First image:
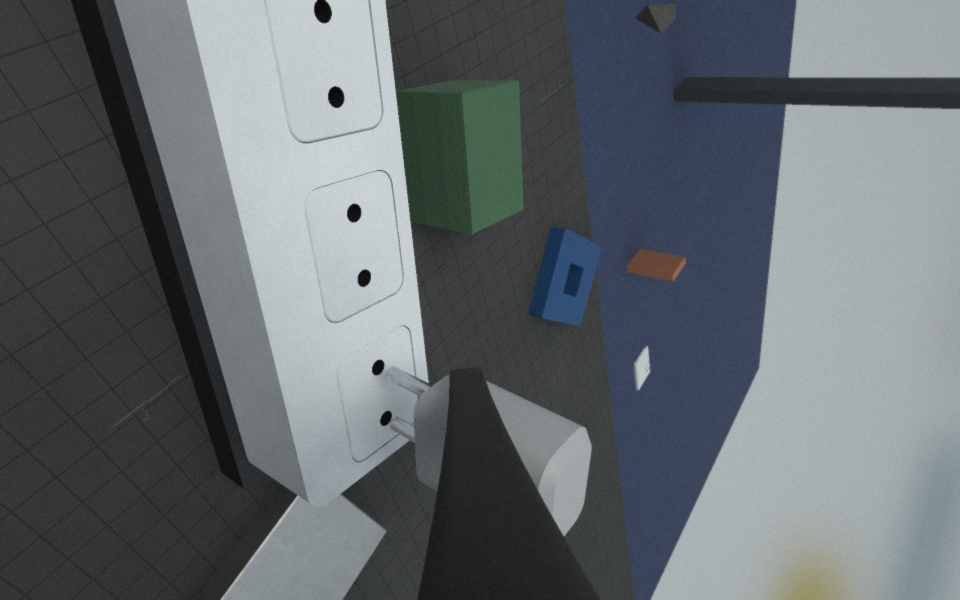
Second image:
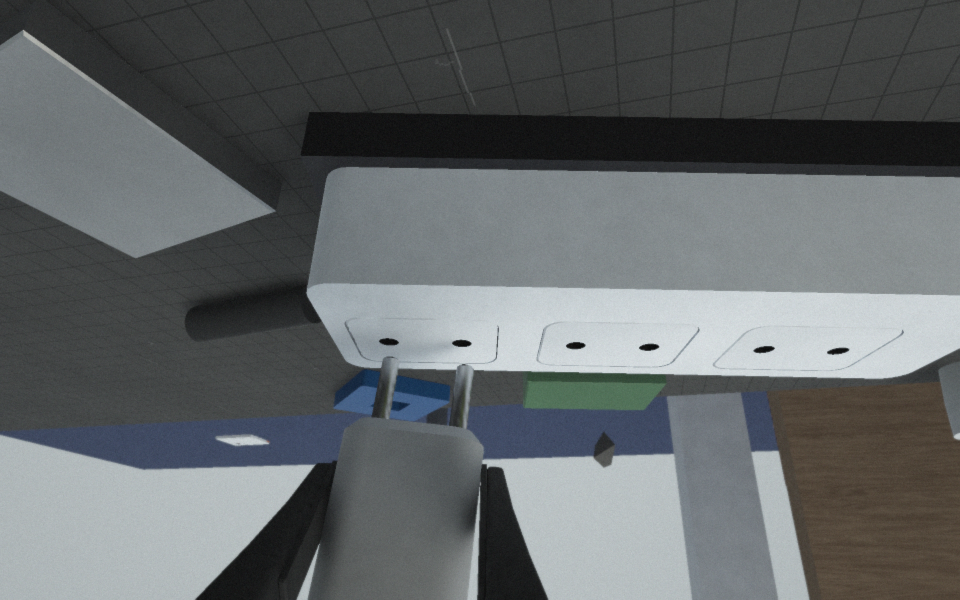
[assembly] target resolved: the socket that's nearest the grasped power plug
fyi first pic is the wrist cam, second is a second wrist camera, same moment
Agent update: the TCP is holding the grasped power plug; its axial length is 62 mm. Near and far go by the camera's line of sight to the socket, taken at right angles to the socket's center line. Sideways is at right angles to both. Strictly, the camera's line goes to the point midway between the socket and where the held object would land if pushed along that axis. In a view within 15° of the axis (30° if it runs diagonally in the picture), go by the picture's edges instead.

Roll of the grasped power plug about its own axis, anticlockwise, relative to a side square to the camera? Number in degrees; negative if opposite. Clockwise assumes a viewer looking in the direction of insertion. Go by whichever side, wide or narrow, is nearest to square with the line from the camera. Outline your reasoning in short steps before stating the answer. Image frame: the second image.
Across its tip, its midline runs from (383, 357) to (473, 367)
Square to the camera, that would run from (383, 355) to (473, 369)
So it's rolled about 8° anticlockwise
Answer: 8

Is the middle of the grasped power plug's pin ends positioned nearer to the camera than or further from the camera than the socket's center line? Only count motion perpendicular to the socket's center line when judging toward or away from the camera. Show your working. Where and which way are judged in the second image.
The second image: tip at (428, 362), socket at (425, 342)
The first image: tip at (392, 398), socket at (382, 393)
Let g be the gap along the axis, d the offset away from the second image's camera, and s the offset to the right in the second image
s ≈ 1.1 mm
In the second image it looks 5.0 mm out along the axis: 0.93 g + 0.37 d = 5.0
In the first image it looks 0.0 mm across the axis (down is positive): -0.65 d - 0.76 s = 0.0
Solving: g = 5.9 mm, d = -1.3 mm
Answer: Nearer

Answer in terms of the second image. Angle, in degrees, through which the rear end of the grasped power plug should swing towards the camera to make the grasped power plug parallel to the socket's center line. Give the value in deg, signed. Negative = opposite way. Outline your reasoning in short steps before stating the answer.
If it were straight, the grasped power plug would be seen about 70° from end-on
It's seen about 71° from end-on
Its rear end leans 71 - 70 = 1° further from the camera, so its tip points nearer to the camera
Answer: 1

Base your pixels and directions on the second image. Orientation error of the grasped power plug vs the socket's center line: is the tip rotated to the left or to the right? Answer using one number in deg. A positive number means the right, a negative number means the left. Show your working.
Tip at (428, 362)
50 mm back along its center line: (393, 579)
If it were straight, that would be at (414, 581)
The difference has a component of 20.6 px to the left
At about 4.66 px/mm, that's 20.6 / 4.66 = 4.4 mm
Its rear end leans asin(4.4 / 50) = 5° that way, so its tip points to the right
Answer: 5
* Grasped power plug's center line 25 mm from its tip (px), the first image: (455, 433)
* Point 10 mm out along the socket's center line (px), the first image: (405, 403)
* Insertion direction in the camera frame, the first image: [-0.79, -0.22, 0.57]
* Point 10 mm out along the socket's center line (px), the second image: (422, 379)
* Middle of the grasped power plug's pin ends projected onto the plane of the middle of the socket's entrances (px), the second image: (429, 341)
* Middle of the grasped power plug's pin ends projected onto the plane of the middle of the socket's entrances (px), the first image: (378, 391)
